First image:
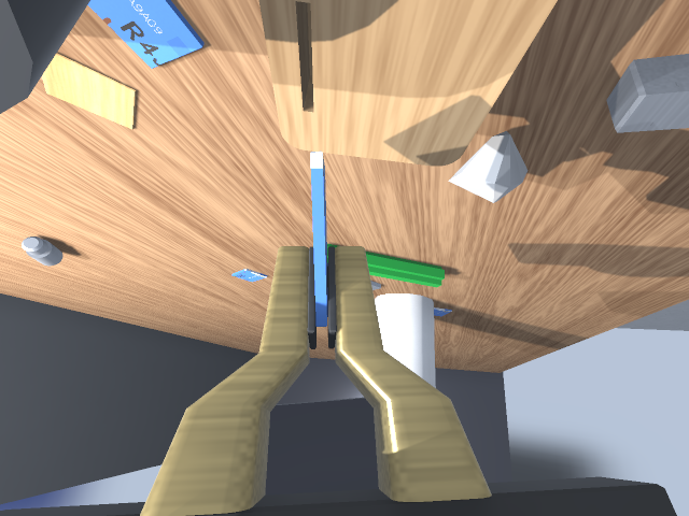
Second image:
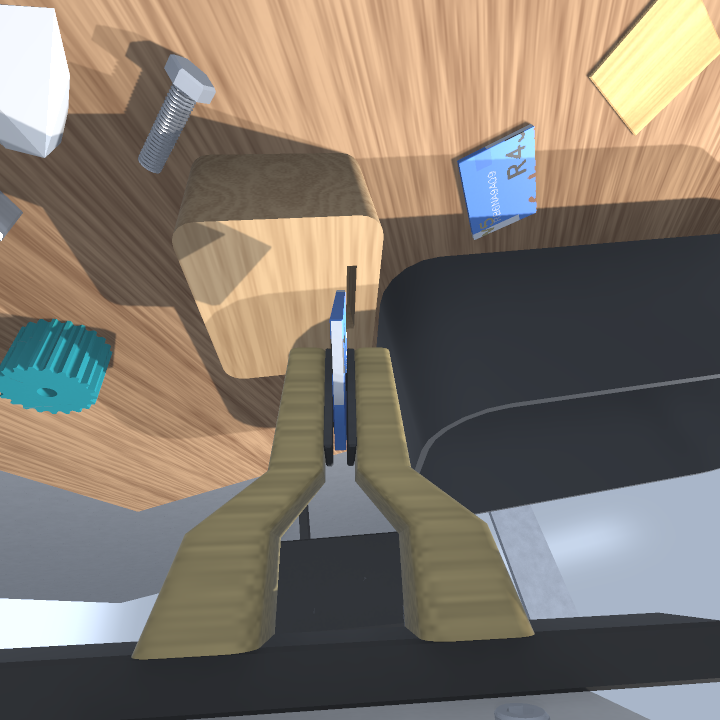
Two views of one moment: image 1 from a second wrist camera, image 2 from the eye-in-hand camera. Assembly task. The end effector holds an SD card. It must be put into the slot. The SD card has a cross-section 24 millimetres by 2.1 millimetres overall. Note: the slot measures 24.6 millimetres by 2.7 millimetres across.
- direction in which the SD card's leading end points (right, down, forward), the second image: [-0.04, -0.33, 0.94]
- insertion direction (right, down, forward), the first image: [0.10, -0.92, 0.37]
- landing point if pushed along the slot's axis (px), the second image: (333, 286)
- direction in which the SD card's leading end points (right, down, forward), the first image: [-0.02, -0.98, -0.18]
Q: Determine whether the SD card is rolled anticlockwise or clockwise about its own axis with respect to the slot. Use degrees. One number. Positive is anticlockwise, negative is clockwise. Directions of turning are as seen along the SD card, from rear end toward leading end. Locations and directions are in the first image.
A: 0
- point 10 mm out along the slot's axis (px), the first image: (299, 100)
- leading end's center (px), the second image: (342, 338)
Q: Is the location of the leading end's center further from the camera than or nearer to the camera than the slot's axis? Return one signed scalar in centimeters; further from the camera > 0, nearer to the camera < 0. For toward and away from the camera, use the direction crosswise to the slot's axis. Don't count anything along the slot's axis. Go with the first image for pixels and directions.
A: 0.5
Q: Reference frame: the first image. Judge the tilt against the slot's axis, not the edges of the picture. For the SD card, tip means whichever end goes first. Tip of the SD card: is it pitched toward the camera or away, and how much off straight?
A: Toward, 31°
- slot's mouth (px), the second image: (350, 299)
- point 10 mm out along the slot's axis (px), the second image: (356, 323)
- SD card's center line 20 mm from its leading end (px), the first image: (321, 254)
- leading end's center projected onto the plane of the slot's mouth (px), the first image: (329, 90)
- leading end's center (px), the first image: (318, 159)
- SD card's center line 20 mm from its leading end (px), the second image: (340, 365)
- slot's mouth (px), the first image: (306, 66)
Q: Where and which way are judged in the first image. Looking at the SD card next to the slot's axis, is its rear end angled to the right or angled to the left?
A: right
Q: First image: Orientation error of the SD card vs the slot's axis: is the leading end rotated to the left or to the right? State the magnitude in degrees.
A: 13° left
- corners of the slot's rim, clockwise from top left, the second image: (346, 266), (356, 265), (354, 328), (345, 328)
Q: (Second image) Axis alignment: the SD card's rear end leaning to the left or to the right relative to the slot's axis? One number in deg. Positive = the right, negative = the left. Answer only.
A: -3
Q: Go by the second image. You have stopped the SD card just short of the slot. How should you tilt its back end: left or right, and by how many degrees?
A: Right, 3°
